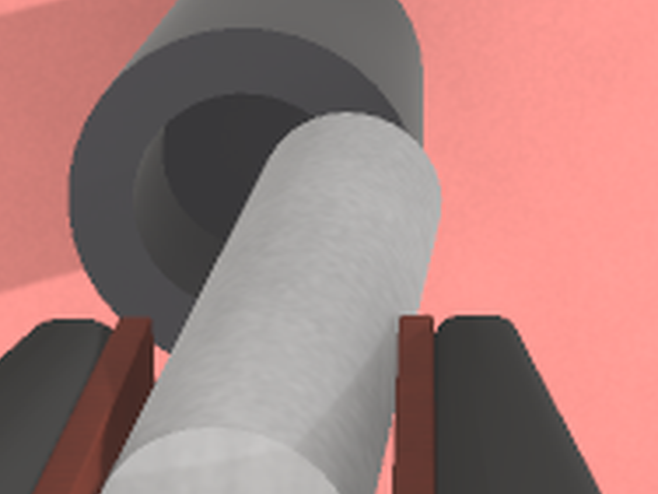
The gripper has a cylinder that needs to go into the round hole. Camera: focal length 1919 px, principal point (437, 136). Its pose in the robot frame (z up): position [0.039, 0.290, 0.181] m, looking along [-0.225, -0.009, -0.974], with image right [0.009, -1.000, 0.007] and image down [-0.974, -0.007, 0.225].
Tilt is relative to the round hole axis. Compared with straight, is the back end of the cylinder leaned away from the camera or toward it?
Away from the camera

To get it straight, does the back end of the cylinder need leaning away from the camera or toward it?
Toward the camera

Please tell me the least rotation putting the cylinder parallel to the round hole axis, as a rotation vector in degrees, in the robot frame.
[5, 6, 0]

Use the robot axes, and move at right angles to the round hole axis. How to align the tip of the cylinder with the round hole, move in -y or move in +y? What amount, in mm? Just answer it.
+y, 8 mm

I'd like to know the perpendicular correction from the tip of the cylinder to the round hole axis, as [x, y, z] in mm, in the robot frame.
[-1.1, 8.5, 0.0]

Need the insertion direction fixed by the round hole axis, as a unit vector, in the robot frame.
[0.00, 0.00, -1.00]

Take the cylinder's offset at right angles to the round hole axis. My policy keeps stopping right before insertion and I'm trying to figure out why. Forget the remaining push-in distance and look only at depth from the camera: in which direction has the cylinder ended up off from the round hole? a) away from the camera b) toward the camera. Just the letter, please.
b

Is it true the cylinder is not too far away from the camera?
Yes
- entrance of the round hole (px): (245, 203)
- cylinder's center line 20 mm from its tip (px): (313, 303)
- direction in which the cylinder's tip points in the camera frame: [0.09, -0.33, 0.94]
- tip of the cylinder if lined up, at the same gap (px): (242, 211)
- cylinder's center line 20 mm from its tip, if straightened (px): (340, 275)
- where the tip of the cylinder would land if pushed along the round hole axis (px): (352, 191)
